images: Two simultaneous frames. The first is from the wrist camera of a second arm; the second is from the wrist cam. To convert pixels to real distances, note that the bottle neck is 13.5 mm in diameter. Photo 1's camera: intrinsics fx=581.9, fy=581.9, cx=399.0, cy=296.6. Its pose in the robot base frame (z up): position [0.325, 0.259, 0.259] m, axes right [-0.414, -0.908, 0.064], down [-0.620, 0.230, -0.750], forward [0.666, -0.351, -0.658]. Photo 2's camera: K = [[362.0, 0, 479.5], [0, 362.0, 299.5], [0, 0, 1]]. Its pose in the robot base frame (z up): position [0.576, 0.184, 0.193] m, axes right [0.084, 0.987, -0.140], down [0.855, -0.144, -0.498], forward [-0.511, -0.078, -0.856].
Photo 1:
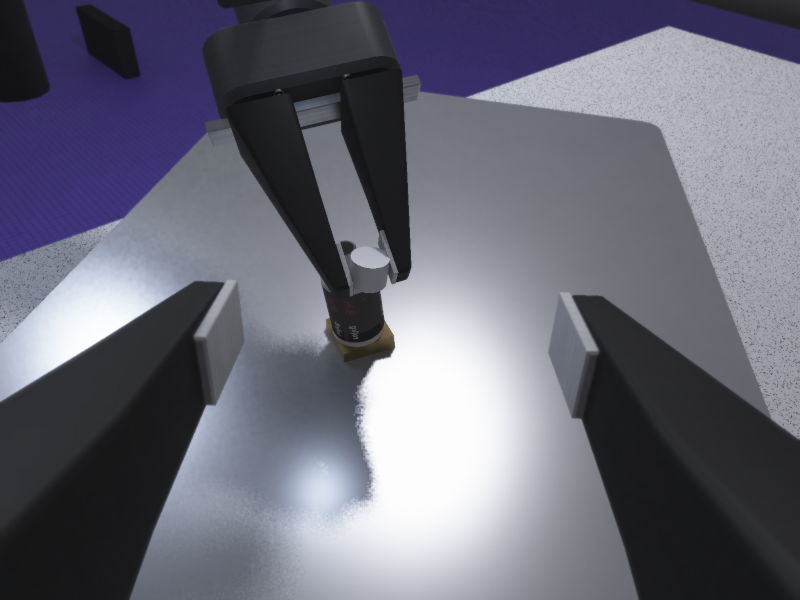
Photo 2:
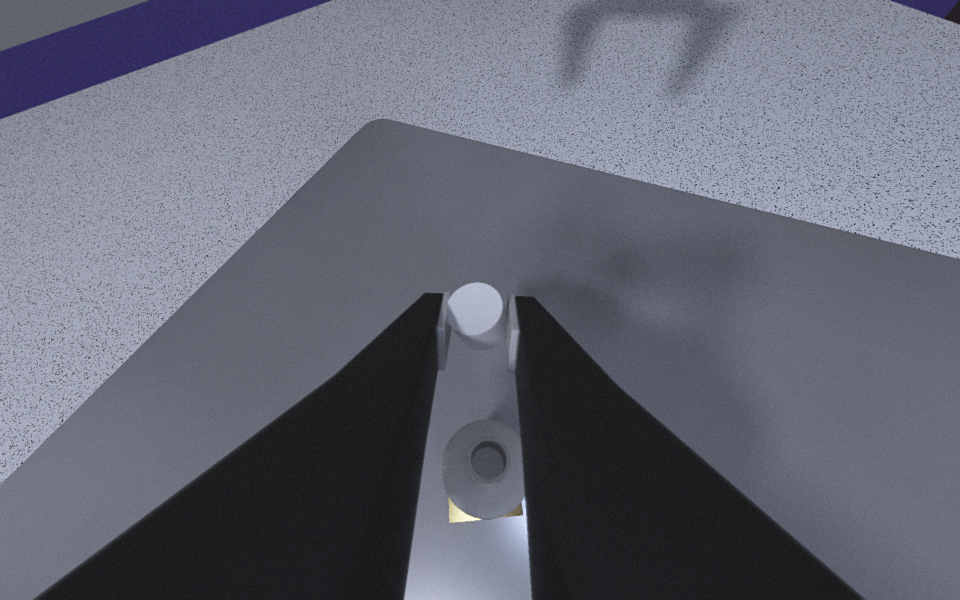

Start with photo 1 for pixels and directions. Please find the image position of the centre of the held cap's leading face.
[367, 281]
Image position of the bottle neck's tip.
[343, 248]
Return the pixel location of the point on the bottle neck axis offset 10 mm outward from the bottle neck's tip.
[340, 233]
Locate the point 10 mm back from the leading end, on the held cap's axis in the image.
[369, 264]
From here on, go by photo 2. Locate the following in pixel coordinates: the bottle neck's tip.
[488, 459]
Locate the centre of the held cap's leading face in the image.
[483, 325]
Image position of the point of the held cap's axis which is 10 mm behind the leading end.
[476, 313]
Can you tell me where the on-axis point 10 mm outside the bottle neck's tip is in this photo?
[490, 454]
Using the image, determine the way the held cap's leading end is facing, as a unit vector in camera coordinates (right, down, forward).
[0.22, 0.45, 0.87]
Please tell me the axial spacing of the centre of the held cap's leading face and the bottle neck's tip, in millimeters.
10.3 mm
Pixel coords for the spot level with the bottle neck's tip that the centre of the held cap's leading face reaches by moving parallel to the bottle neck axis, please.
[482, 338]
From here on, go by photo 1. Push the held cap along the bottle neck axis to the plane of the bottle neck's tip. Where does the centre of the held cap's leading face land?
[370, 297]
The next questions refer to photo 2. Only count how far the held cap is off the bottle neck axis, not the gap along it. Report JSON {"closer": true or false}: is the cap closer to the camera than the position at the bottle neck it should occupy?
{"closer": false}
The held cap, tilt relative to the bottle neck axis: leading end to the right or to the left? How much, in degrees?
right, 13°
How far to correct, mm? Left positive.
-6.7 mm
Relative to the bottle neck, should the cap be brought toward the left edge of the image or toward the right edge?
It should be brought toward the right edge.
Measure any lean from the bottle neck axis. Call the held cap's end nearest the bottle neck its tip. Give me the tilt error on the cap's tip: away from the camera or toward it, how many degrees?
Away from the camera, 5°
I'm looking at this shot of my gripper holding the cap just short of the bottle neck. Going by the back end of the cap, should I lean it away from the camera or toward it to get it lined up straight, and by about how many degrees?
Away from the camera, 5°
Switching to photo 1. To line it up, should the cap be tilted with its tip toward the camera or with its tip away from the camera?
Tilt it 6° with its tip away from the camera.
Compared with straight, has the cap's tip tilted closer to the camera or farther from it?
Closer to the camera.
